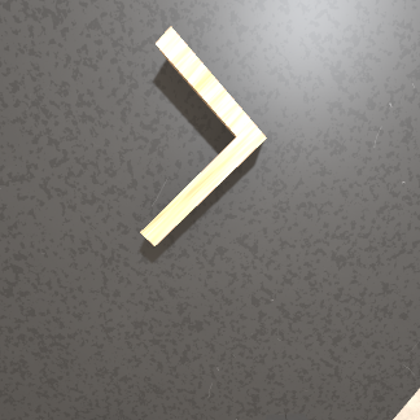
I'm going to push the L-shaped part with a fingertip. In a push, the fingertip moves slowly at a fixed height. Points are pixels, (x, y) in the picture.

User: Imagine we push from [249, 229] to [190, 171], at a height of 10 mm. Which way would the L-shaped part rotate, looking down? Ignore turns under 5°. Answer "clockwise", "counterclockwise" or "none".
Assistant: clockwise
